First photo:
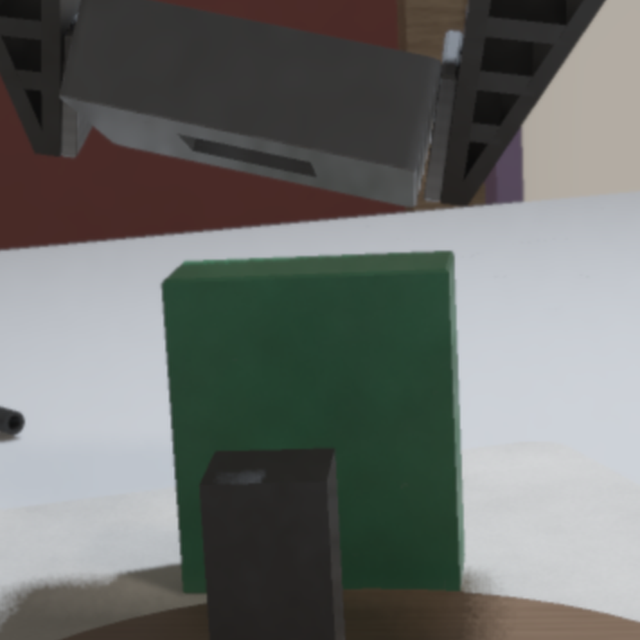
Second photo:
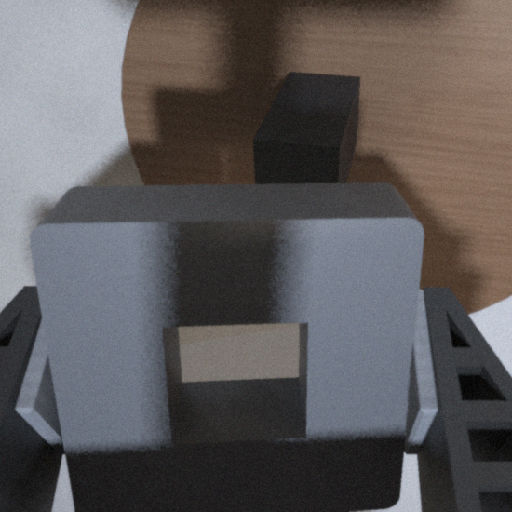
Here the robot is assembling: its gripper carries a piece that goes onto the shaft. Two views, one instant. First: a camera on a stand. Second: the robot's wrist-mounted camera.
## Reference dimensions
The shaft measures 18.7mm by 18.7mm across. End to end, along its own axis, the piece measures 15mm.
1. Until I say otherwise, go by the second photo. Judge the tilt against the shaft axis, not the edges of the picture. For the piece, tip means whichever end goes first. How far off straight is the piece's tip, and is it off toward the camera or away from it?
18°, away from the camera
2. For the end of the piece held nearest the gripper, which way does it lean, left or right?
right
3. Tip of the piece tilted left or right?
Left
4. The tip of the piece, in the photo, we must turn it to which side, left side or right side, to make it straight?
right
